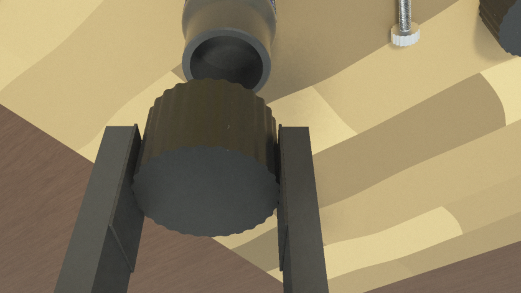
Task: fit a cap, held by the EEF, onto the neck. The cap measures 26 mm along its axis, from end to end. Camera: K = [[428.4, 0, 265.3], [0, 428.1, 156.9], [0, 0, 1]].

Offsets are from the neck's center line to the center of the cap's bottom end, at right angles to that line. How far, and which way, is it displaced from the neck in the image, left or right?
3.0 mm left
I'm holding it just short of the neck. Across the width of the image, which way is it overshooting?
To the left.
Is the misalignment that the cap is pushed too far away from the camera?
No
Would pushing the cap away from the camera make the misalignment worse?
No
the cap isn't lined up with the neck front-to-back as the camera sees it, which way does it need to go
back, away from the camera
